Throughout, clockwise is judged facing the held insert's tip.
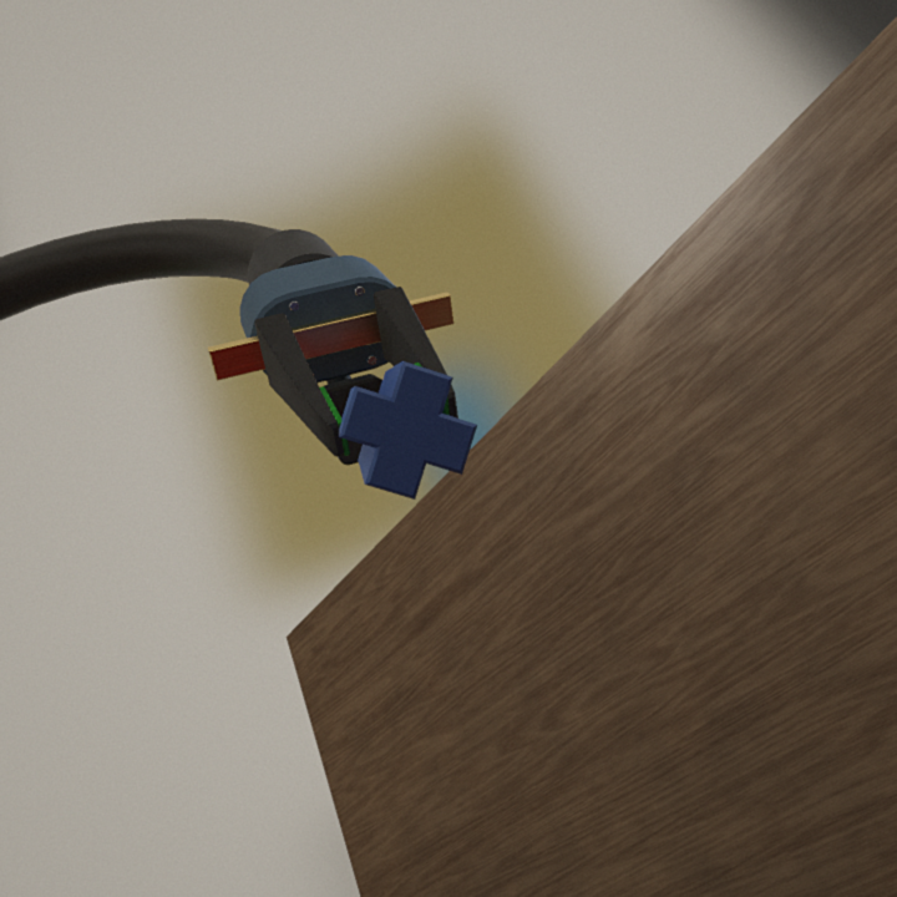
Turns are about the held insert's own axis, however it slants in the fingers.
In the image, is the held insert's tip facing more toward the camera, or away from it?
toward

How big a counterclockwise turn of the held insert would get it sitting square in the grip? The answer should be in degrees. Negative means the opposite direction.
32

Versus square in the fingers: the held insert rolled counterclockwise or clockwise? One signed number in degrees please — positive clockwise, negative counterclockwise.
32
